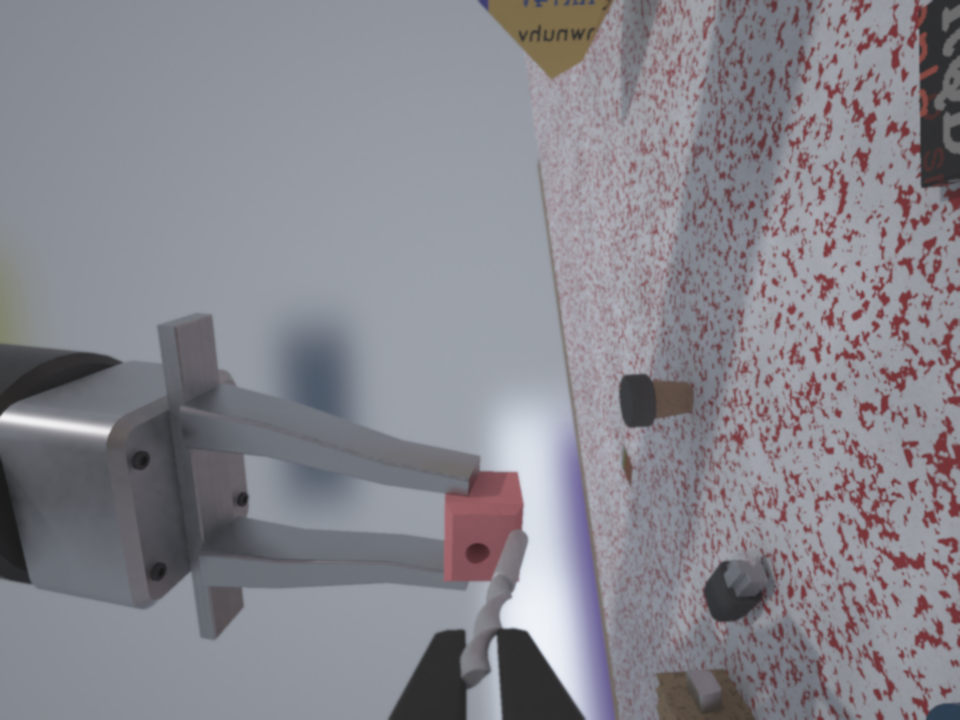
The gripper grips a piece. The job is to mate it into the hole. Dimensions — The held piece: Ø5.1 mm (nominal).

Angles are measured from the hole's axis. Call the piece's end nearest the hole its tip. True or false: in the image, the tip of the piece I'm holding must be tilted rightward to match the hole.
False

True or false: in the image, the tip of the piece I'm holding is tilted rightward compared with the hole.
True

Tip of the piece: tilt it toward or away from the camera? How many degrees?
Toward, 15.4°

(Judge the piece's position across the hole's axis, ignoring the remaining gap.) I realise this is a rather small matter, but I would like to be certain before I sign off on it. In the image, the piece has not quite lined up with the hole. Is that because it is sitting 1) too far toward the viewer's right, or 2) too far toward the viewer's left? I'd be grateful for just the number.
1

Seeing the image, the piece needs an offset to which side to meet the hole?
The left

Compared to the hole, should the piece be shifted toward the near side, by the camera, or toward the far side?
Toward the far side, 4 mm.

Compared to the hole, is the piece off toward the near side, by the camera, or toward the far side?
Toward the near side, 4 mm.

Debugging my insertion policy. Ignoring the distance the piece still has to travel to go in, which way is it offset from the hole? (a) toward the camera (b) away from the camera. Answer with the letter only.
a
